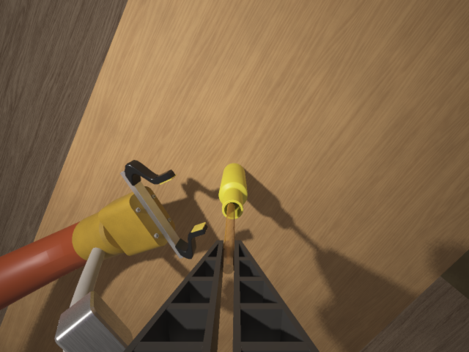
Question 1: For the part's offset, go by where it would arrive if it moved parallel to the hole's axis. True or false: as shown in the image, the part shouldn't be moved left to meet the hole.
True
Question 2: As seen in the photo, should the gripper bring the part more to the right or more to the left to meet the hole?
It should bring it more to the right.
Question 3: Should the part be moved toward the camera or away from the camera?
away from the camera
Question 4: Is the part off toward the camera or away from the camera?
toward the camera
